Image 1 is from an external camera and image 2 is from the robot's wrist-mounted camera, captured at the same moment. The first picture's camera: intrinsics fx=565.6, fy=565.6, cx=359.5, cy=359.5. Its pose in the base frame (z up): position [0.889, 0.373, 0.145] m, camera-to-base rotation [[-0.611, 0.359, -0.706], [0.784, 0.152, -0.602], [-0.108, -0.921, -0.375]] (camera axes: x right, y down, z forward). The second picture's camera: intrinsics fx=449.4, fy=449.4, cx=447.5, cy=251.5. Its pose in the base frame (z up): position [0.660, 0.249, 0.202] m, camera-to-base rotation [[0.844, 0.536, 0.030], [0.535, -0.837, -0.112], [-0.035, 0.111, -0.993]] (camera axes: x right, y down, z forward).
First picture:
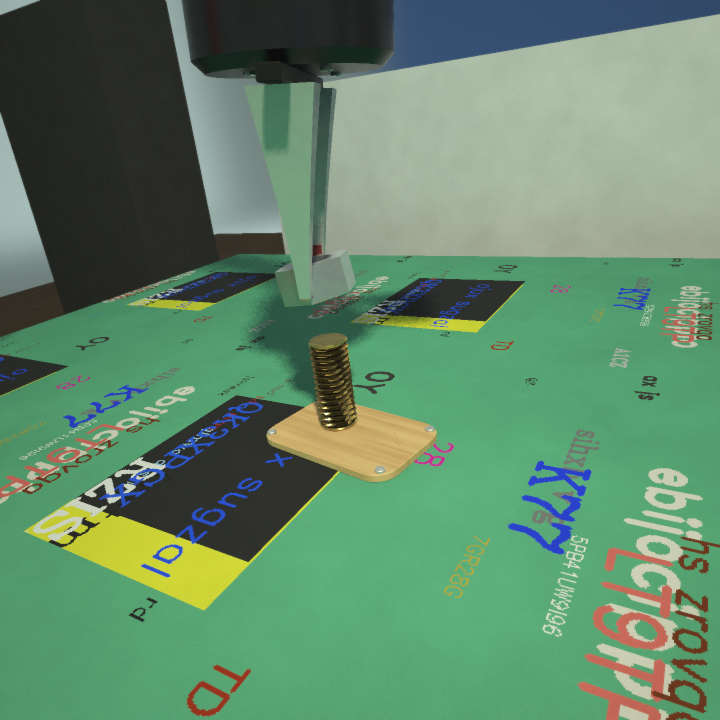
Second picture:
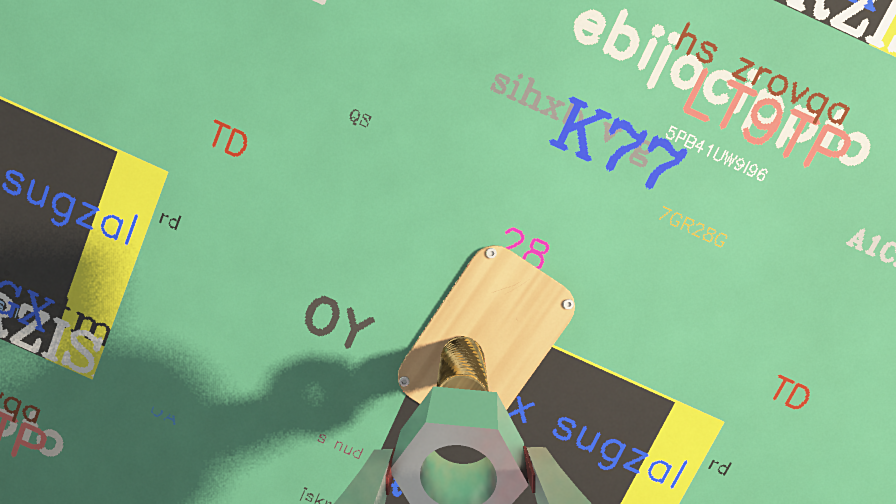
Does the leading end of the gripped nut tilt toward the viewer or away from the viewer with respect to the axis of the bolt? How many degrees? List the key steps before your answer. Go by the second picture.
Leading end at (461, 435)
10 mm back along its center line: (459, 459)
If it were straight, that would be at (461, 454)
The difference has a component of 5.4 px away from the viewer
At about 3.38 px/mm, that's 5.4 / 3.38 = 1.6 mm
Its tail end leans asin(1.6 / 10) = 9° that way, so its leading end points toward the viewer
=> 9° toward

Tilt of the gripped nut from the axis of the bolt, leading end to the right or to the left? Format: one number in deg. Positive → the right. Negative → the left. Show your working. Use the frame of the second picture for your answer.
Leading end at (461, 435)
10 mm back along its center line: (459, 459)
If it were straight, that would be at (461, 454)
The difference has a component of 1.8 px to the left
At about 3.59 px/mm, that's 1.8 / 3.59 = 0.5 mm
Its tail end leans asin(0.5 / 10) = 3° that way, so its leading end points to the right
=> 3
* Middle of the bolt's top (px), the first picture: (327, 339)
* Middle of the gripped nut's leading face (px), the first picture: (321, 295)
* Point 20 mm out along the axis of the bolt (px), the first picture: (322, 300)
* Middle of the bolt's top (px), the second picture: (462, 402)
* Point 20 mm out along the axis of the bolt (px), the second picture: (461, 431)
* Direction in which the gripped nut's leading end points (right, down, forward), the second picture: [0.08, -0.27, 0.96]
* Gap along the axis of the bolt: 22.6 mm
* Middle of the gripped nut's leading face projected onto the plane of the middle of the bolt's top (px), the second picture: (461, 402)
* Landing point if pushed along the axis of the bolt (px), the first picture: (327, 339)
